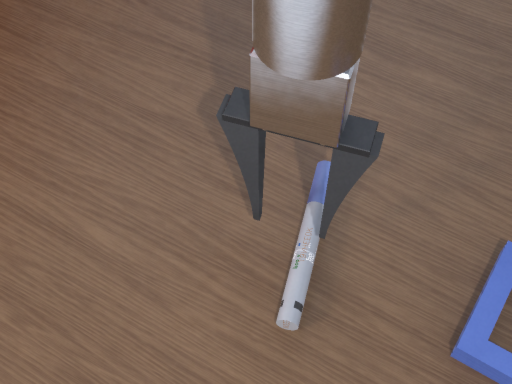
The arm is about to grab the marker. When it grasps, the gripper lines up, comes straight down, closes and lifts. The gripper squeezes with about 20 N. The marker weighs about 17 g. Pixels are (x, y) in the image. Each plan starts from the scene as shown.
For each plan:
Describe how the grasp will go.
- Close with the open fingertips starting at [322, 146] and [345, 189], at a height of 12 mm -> It slips out as the fingers close.
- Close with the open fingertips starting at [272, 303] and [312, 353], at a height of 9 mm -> It slips out as the fingers close.
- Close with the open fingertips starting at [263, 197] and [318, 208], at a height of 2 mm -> A finger hits the marker on the way in.
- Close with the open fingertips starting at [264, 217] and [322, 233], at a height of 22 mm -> The fingers miss it, and close on air.
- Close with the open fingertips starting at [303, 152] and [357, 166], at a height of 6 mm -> The fingers miss it, and close on air.
